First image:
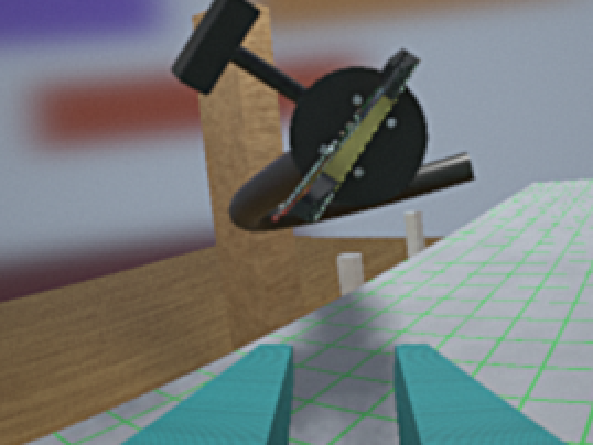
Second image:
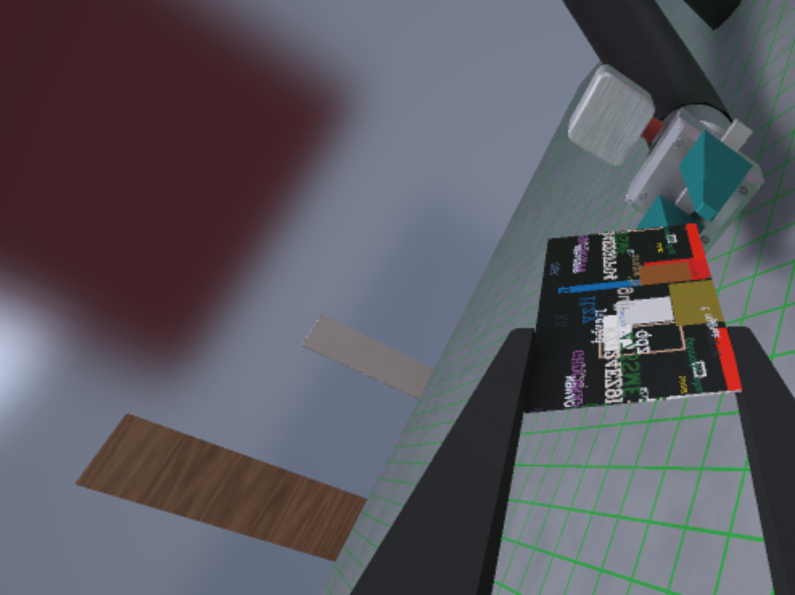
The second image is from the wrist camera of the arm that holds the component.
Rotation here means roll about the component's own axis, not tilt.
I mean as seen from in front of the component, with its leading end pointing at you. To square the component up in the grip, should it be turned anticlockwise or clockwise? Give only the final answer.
Anticlockwise
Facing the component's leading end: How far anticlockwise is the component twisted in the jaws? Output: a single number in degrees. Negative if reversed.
-4.9
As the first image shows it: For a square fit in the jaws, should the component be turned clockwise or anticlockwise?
Anticlockwise
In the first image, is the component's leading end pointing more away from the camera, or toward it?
Toward
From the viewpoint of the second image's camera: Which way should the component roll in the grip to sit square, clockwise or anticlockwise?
Clockwise
